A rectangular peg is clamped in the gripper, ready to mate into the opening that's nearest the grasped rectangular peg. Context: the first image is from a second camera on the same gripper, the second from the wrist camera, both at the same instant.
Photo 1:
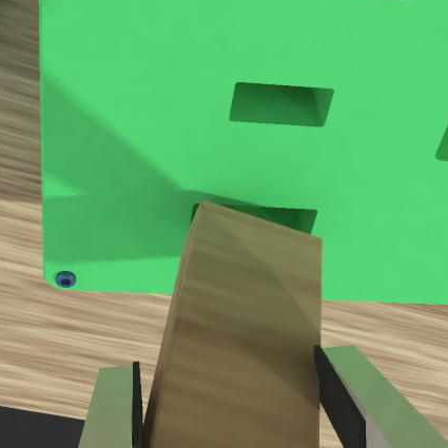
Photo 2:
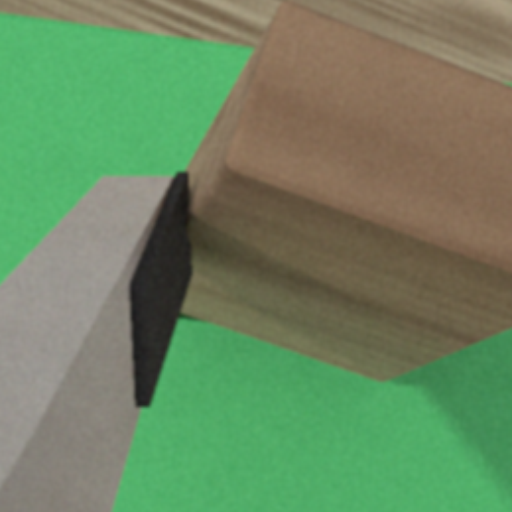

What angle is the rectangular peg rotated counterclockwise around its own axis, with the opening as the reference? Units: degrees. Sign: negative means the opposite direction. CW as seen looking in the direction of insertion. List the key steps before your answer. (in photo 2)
Across its leading end, its midline runs from (161, 240) to (398, 324)
Matched to the opening, that would run from (156, 260) to (403, 304)
So it's rolled about 10° clockwise
=> -10
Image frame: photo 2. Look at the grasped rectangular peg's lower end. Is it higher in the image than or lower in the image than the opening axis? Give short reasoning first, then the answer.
Leading end at (281, 282), opening at (279, 269)
Gap along the axis ≈ 5.5 mm
Pushed straight in, it lands at (282, 292)
Its miss has a component of 23.5 px down in the image
Scale that way ≈ 8.89 px/mm
Offset = 23.5 / 8.89 = 2.6 mm
=> lower
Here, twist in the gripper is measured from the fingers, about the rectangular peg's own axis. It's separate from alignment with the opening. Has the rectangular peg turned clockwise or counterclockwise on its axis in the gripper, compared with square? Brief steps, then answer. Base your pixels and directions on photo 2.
Across its leading end, its midline runs from (161, 240) to (398, 324)
Square in the fingers, that would run from (154, 277) to (404, 288)
So it's rolled about 17° clockwise
=> clockwise
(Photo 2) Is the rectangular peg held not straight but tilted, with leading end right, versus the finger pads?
no
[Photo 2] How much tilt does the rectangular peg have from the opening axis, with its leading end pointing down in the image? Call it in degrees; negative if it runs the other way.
-2
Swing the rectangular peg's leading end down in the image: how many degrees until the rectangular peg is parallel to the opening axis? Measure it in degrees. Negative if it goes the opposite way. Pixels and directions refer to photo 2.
2
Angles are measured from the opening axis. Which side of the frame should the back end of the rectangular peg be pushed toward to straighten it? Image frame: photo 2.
Left
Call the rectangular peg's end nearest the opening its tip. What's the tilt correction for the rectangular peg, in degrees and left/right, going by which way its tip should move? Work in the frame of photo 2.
11° right
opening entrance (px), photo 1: (251, 227)
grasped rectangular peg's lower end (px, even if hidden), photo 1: (252, 237)
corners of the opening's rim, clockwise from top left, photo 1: (193, 203), (318, 209), (305, 251), (186, 245)
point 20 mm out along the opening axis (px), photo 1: (261, 296)
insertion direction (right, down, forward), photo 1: [-0.05, -0.63, 0.77]
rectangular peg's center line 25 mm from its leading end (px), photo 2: (332, 239)
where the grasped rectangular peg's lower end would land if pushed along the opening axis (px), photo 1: (250, 219)
